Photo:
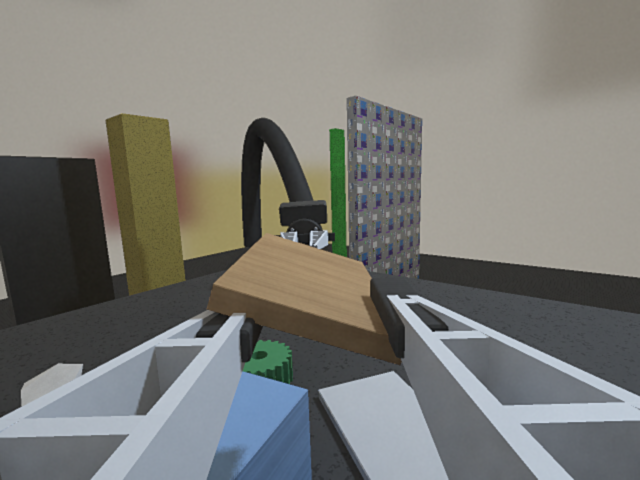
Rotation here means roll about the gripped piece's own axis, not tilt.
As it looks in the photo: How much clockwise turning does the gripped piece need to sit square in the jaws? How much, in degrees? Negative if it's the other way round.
-19
